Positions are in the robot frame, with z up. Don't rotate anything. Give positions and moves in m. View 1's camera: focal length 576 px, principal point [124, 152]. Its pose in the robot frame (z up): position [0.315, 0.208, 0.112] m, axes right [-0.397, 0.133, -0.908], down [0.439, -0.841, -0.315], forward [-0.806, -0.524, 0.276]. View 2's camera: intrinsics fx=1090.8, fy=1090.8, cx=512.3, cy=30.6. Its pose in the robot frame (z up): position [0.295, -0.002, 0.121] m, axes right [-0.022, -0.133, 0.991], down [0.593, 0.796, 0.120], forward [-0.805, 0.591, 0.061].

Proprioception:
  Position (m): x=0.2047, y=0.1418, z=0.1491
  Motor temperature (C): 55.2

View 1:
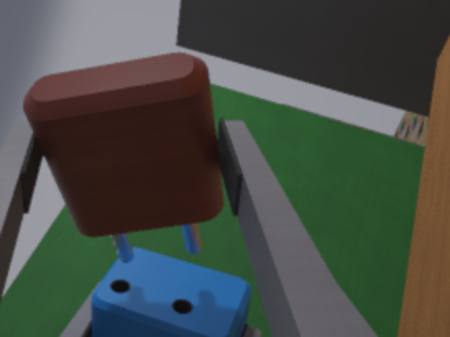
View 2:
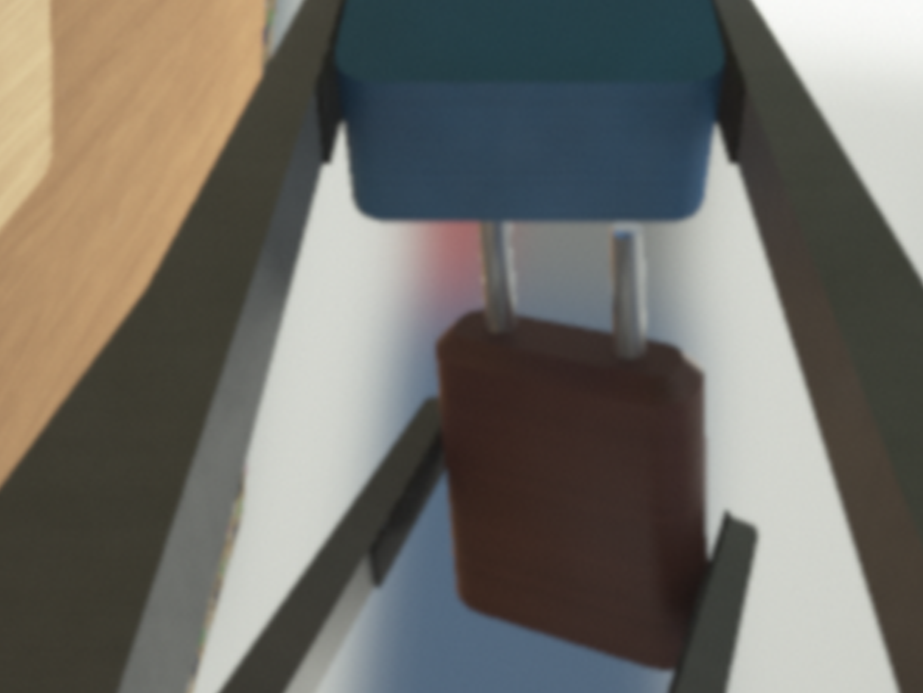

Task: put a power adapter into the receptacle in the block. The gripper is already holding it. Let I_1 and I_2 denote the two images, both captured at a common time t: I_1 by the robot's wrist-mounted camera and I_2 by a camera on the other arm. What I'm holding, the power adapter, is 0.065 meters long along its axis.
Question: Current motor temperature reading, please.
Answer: 55.2 C
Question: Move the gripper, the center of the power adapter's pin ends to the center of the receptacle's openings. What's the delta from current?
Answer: x=0.0050, y=-0.0119, z=-0.0011
